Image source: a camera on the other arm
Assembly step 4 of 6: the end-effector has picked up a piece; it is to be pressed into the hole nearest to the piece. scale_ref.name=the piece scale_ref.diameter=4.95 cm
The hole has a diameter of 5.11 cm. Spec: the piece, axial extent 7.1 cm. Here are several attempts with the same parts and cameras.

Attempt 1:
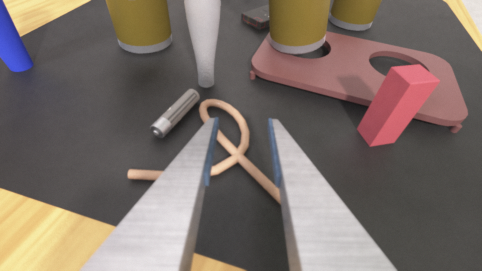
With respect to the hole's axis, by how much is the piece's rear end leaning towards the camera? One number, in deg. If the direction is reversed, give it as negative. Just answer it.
4
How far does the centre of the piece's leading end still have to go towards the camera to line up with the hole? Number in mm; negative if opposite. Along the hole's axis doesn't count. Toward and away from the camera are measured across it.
-4.5
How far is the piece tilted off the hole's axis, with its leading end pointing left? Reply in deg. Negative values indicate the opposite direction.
-9

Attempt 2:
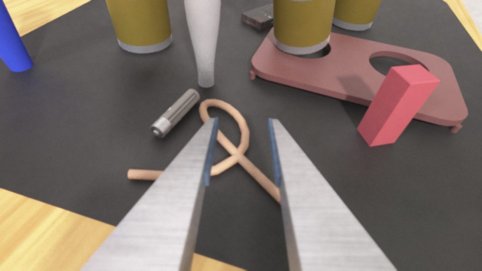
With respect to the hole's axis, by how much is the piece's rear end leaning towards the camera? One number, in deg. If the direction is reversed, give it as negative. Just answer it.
8
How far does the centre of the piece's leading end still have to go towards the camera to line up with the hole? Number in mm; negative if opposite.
-3.9
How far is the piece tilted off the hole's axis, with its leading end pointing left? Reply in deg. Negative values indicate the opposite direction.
-9

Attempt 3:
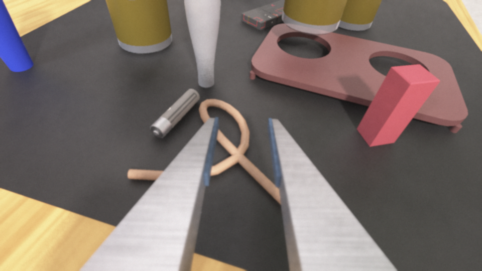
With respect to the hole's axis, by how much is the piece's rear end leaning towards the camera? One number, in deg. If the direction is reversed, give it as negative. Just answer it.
0
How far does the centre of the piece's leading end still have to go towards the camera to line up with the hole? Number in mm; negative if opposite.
0.0
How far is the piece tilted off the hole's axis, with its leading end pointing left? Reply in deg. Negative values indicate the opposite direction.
0

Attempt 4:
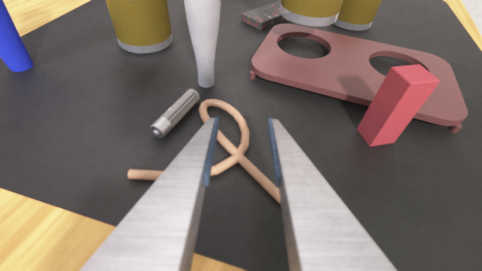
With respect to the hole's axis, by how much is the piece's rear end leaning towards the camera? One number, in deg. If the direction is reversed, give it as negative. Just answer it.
0
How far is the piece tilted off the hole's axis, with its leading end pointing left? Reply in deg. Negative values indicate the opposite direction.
0

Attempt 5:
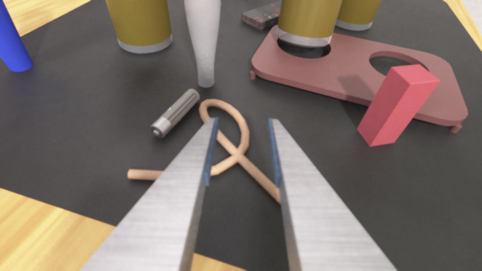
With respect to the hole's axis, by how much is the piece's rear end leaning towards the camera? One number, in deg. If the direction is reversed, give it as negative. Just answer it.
-10

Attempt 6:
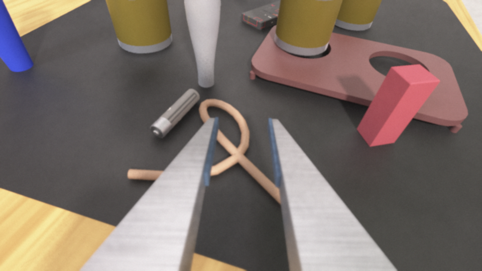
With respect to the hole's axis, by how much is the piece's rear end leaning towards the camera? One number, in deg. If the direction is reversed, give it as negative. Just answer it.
0
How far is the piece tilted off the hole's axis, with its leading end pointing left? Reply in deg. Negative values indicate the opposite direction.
0

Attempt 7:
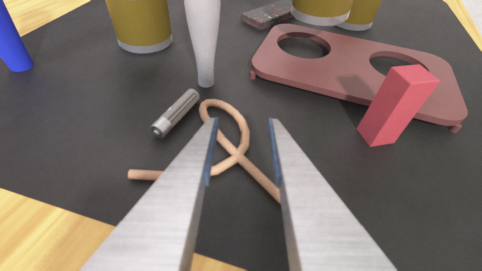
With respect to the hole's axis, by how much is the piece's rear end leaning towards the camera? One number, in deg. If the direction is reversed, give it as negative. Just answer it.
3
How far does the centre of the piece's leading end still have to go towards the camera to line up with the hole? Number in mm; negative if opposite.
5.5
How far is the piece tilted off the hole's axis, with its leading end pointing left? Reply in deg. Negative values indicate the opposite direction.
-3
